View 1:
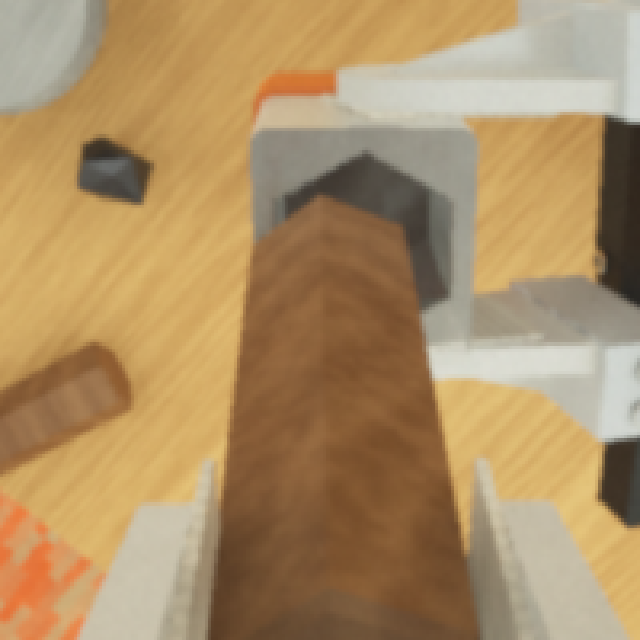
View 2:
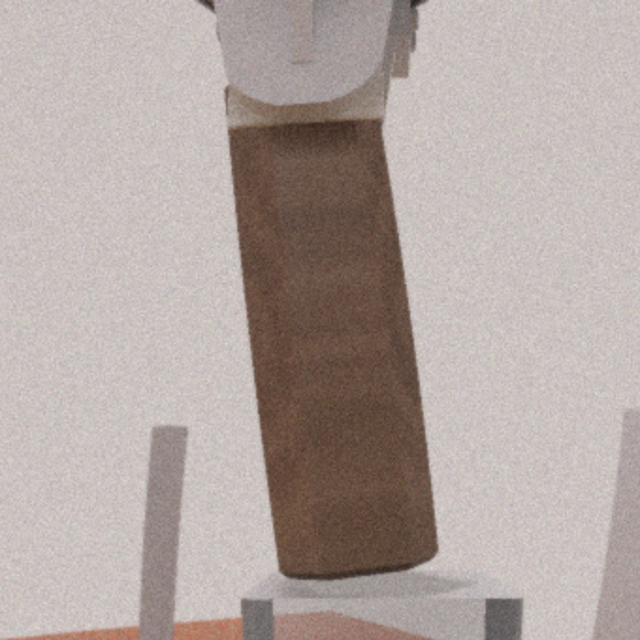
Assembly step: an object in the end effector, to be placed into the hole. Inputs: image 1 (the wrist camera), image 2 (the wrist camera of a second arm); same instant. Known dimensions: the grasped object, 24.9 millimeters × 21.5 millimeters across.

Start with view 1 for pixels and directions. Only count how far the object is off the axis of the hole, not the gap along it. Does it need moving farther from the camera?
No.
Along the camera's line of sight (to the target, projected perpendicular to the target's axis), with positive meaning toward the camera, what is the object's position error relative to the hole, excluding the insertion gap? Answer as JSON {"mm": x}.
{"mm": -2.6}
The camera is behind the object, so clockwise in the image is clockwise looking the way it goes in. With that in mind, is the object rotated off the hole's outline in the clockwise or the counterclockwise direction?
It's rotated off in the counterclockwise direction.
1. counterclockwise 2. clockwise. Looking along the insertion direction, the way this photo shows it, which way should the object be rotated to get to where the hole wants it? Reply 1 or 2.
2
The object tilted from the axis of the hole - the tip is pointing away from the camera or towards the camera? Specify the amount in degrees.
Towards, 6°
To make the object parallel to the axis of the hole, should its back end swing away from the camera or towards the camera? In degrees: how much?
Towards, 6°
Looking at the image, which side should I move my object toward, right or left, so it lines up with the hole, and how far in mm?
Right, 4.9 mm
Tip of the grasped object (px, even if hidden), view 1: (332, 271)
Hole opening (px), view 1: (364, 249)
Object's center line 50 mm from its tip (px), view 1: (340, 459)
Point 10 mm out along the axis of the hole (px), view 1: (367, 269)
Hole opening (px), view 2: (380, 581)
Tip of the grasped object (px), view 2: (360, 569)
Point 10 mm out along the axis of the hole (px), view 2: (380, 513)
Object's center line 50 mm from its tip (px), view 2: (322, 257)
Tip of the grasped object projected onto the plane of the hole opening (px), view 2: (361, 578)
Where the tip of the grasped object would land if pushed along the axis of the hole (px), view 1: (332, 269)
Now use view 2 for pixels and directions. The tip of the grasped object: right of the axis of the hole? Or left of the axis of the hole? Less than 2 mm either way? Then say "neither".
Left
